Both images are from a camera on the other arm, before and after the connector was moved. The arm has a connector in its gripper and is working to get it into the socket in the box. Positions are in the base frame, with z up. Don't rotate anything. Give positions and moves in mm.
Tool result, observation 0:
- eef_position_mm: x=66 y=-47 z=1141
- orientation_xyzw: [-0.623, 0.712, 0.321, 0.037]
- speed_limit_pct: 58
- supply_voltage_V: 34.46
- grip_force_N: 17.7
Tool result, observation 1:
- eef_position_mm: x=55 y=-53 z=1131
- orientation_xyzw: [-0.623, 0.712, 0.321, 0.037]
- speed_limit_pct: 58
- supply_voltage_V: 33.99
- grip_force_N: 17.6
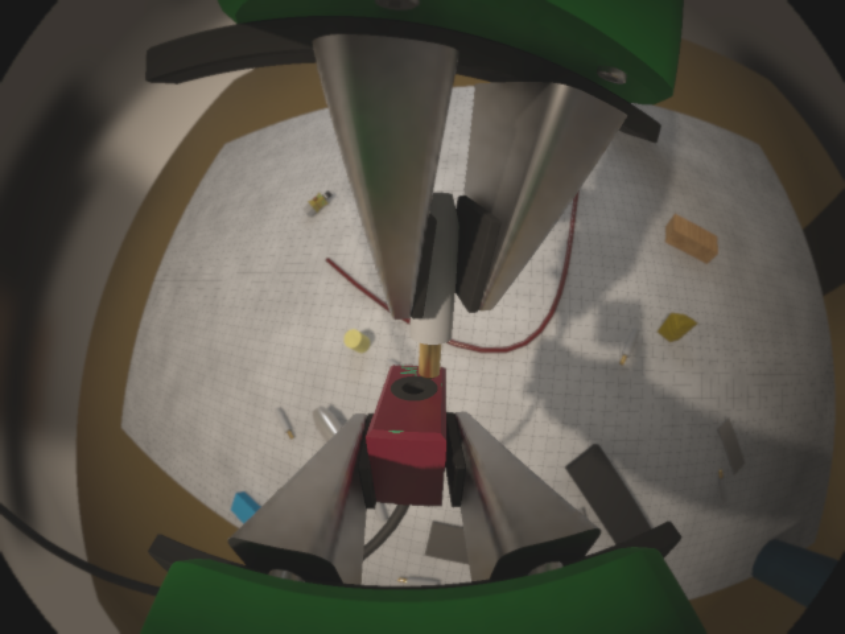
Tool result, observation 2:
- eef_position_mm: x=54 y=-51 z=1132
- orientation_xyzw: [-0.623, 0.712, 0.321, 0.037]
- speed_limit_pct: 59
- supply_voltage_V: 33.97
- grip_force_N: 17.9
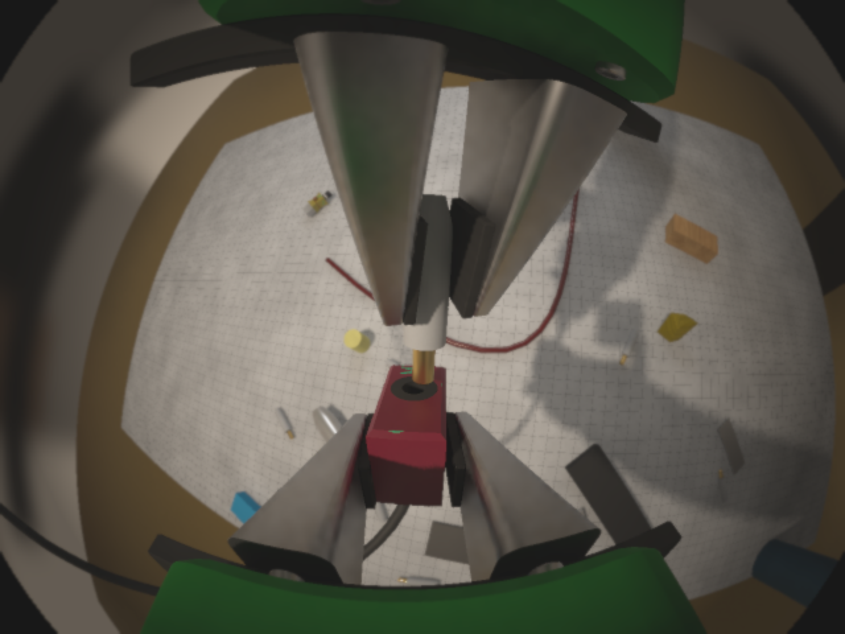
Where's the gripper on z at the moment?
1132
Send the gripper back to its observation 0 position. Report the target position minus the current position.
x=12 y=4 z=9
